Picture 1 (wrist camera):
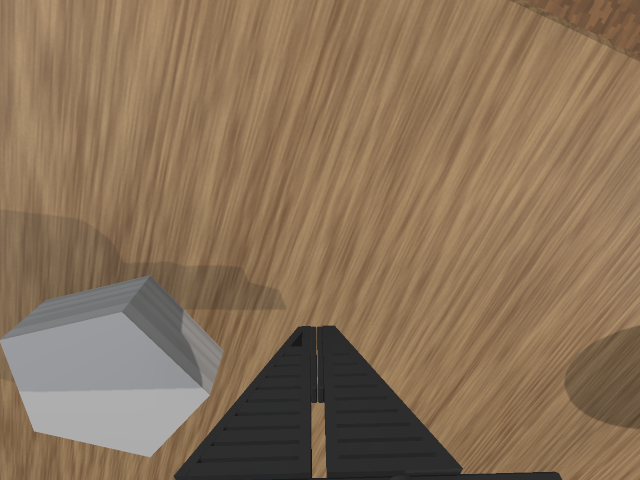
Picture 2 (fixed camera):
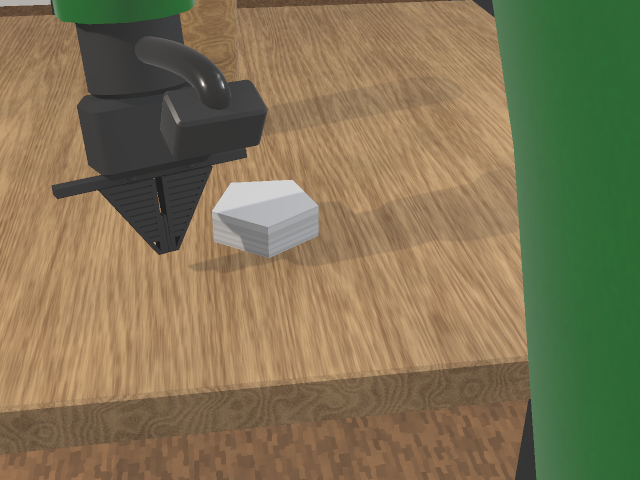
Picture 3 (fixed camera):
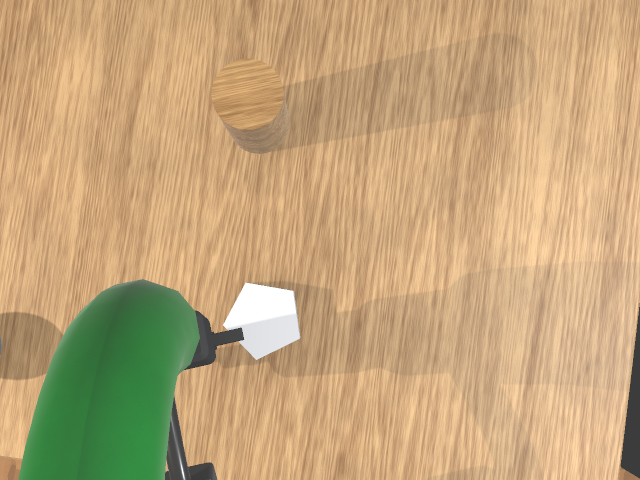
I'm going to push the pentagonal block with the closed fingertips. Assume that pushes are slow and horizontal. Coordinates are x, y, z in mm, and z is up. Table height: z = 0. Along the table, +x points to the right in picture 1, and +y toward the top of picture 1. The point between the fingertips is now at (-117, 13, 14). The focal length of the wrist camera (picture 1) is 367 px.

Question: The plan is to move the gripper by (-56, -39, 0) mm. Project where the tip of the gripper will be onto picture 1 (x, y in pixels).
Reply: (170, 415)

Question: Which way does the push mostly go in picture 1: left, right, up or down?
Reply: left

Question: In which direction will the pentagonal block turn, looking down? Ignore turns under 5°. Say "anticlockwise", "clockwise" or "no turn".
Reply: clockwise

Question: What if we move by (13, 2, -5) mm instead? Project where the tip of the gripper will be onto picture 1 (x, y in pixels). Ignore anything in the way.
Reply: (353, 320)

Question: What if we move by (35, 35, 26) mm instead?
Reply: (462, 288)

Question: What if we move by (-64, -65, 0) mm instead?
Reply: (163, 460)
